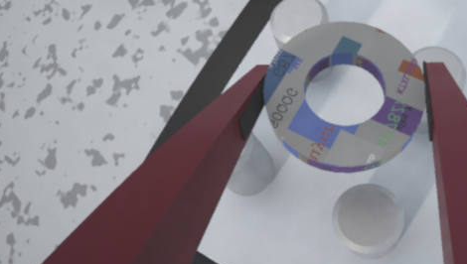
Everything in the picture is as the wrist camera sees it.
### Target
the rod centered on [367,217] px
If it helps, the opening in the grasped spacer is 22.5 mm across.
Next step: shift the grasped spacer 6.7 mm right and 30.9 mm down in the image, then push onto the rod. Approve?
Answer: No. Swing the grasped spacer's top 5° left and 4° down in the image, pivoting on its leading end. Then make that move, and push it straight on.
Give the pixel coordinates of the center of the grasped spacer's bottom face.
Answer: [344, 98]
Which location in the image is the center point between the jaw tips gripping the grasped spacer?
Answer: [348, 71]
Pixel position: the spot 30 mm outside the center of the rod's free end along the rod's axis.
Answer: [363, 199]
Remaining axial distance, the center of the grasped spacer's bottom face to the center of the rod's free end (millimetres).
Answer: Unclear from nearly end-on: about 11 to 27 mm. A look from the side would settle it.
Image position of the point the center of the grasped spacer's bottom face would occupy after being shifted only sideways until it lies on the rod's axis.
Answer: [365, 206]
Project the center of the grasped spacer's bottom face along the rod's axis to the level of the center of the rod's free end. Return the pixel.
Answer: [349, 121]
